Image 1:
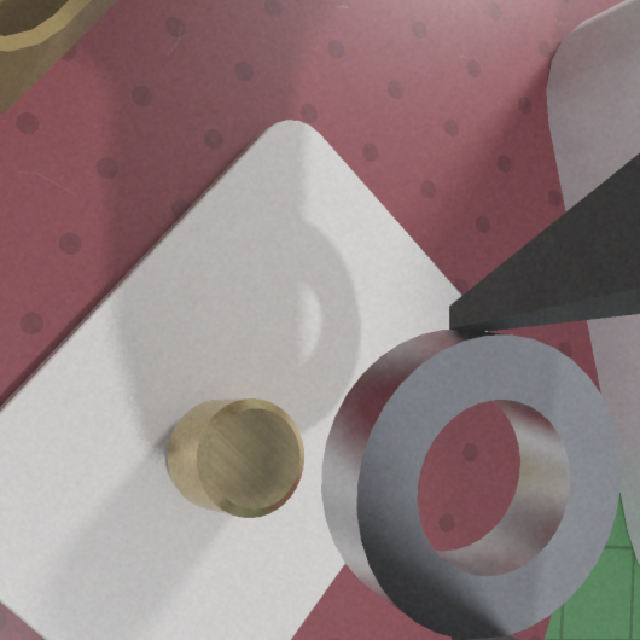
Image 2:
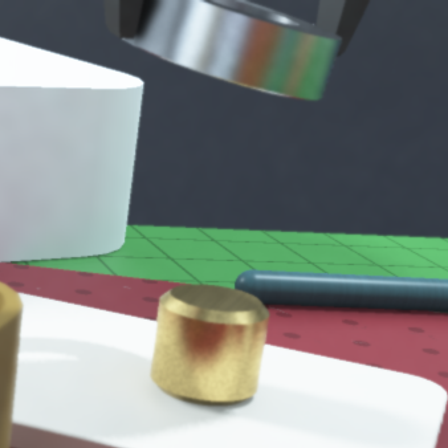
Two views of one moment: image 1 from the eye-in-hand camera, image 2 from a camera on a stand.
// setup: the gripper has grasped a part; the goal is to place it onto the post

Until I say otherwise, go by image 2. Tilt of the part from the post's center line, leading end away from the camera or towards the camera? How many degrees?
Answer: 0°

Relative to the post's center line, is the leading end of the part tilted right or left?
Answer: left

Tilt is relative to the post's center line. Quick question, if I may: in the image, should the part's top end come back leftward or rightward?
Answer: It should come back 10° leftward.

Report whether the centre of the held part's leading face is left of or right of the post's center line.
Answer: left

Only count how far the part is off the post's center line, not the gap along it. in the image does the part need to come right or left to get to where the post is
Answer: right

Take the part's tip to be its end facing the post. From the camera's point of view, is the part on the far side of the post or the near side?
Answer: The far side
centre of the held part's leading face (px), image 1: x=450, y=470
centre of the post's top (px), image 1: x=256, y=458
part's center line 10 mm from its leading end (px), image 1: x=485, y=483
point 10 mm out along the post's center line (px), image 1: x=278, y=460
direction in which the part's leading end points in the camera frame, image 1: [-0.35, -0.05, 0.94]
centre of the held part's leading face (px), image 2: x=220, y=65
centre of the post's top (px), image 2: x=215, y=297
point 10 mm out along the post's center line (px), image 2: x=222, y=252
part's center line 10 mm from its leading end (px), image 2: x=234, y=19
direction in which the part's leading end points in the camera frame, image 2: [-0.29, 0.91, 0.30]
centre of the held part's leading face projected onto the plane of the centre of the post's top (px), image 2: x=190, y=280
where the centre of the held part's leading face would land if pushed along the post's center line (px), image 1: x=310, y=457

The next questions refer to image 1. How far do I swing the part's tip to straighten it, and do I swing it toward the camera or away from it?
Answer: 4°, toward the camera

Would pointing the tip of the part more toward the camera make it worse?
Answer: No

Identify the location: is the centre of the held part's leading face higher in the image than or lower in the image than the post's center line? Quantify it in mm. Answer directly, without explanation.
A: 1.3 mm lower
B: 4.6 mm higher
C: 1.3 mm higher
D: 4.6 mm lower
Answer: C

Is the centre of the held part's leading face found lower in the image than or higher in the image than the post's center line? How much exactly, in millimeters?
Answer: higher, 1.3 mm

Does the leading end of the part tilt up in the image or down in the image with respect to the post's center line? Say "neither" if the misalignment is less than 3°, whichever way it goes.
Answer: up

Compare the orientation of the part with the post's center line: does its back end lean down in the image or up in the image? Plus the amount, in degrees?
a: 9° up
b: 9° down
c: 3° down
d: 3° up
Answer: b
